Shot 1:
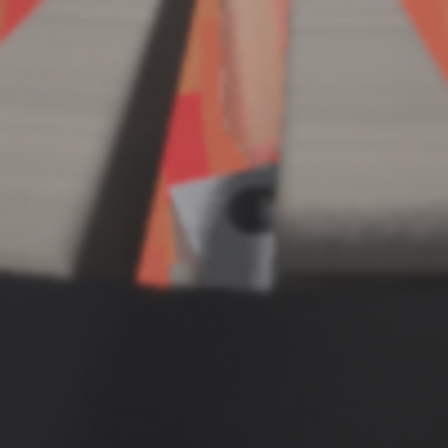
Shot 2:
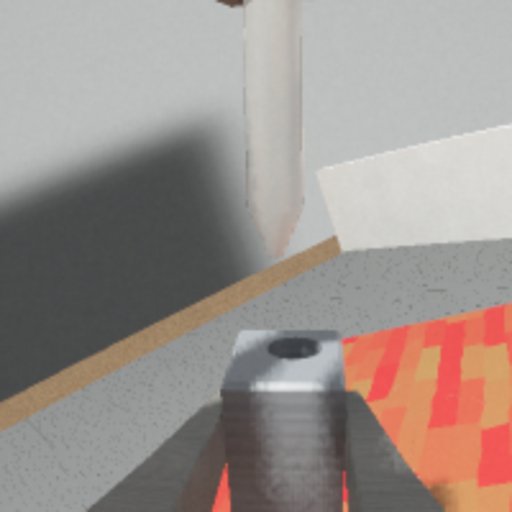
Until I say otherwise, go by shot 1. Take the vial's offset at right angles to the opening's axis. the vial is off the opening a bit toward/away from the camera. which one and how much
toward, 10.6 mm
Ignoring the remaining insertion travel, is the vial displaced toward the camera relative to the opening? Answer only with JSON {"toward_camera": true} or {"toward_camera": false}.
{"toward_camera": true}
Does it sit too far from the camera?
No.
